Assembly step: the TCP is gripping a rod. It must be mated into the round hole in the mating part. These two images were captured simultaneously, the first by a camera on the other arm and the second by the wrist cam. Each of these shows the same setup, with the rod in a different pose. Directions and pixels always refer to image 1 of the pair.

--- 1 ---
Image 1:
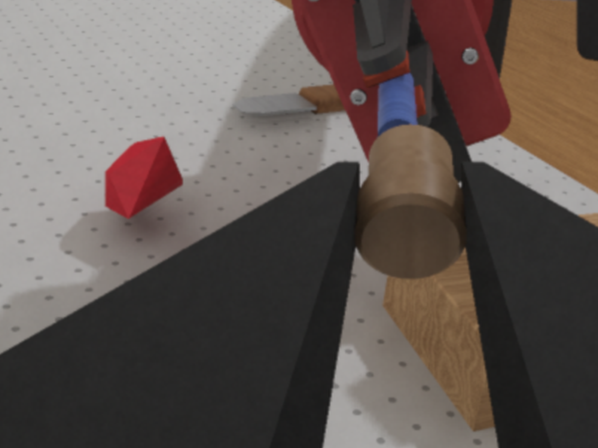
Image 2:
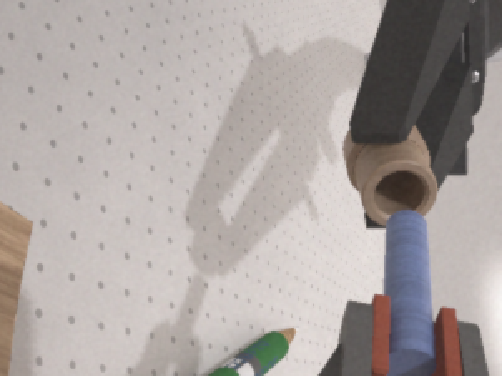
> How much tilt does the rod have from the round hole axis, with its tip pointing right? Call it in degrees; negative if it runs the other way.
1
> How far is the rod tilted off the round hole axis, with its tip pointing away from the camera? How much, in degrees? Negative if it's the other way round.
-11

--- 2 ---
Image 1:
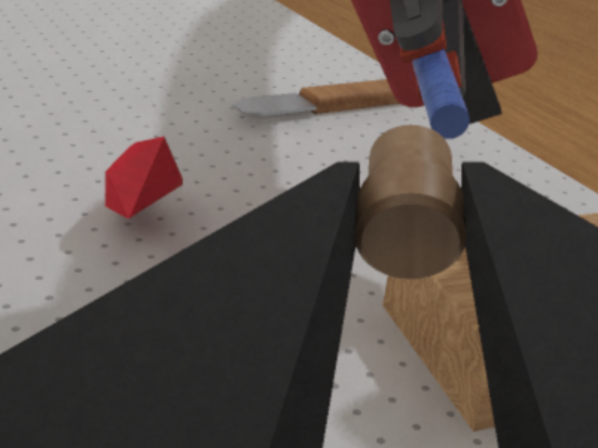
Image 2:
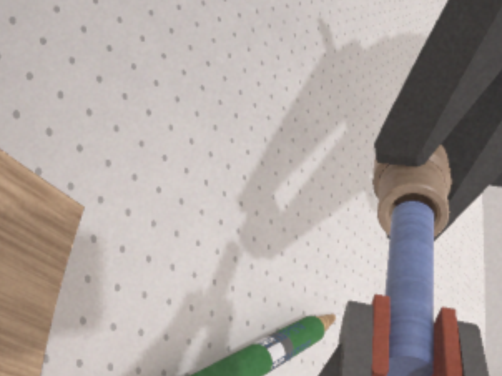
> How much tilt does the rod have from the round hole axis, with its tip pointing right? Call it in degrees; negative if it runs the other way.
7
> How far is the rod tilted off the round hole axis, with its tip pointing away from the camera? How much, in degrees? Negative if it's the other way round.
-3

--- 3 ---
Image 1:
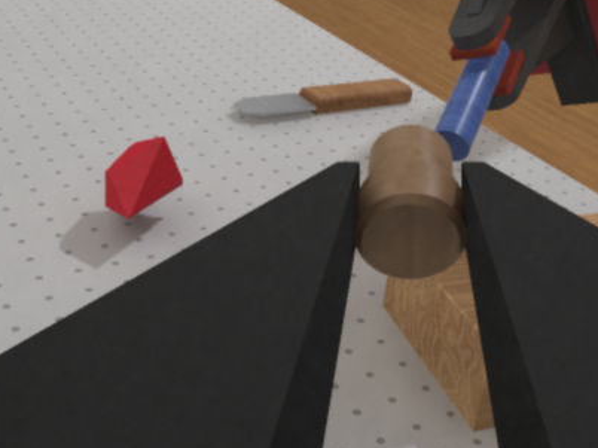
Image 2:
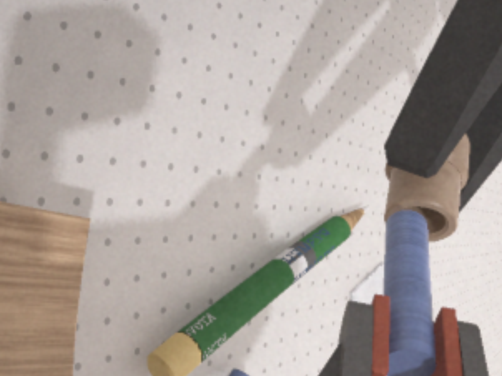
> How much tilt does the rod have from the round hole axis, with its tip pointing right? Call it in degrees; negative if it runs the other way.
-19
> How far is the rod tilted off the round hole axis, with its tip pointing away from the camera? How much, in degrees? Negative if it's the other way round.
8

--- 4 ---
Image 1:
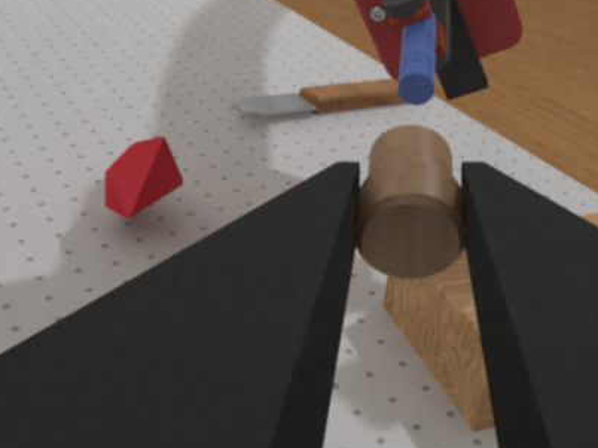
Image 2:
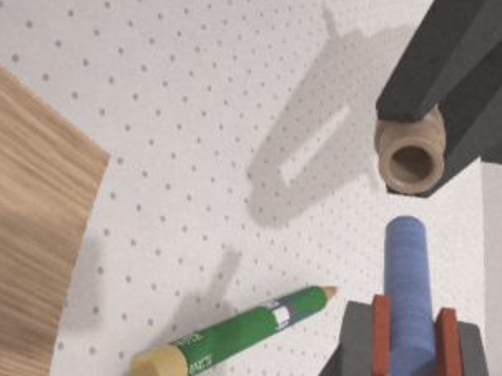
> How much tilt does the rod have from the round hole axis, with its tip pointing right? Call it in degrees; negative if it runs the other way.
-2
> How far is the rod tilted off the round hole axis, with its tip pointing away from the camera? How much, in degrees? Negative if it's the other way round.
0

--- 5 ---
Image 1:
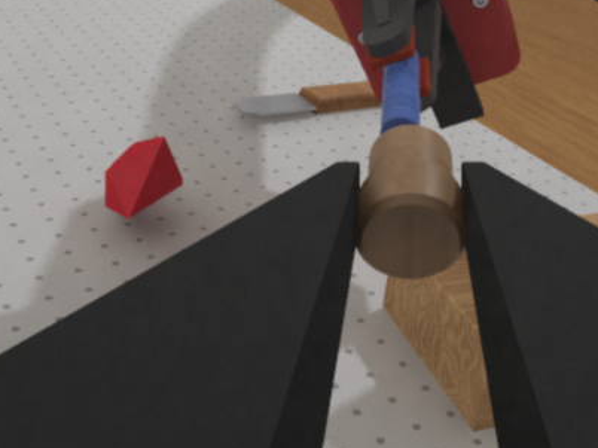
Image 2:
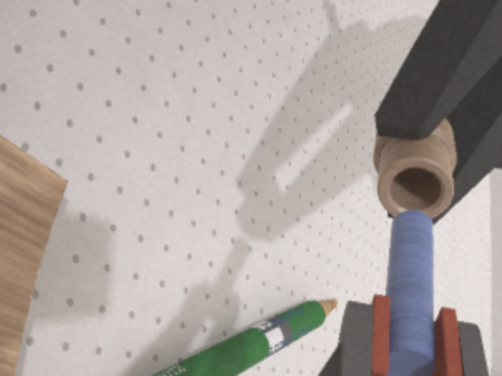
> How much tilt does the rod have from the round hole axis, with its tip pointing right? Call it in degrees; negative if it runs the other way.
0
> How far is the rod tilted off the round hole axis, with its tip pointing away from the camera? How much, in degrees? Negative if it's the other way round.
-2

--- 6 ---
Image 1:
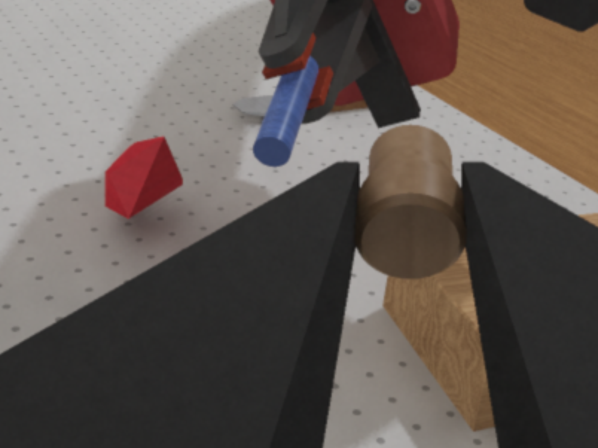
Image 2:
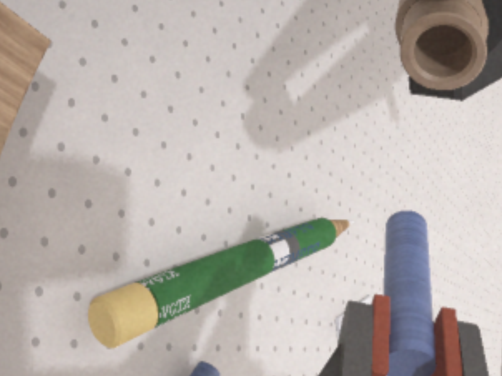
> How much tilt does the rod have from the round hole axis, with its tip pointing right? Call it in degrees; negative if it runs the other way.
-4
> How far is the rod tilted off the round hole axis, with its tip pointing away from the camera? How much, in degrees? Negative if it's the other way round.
4
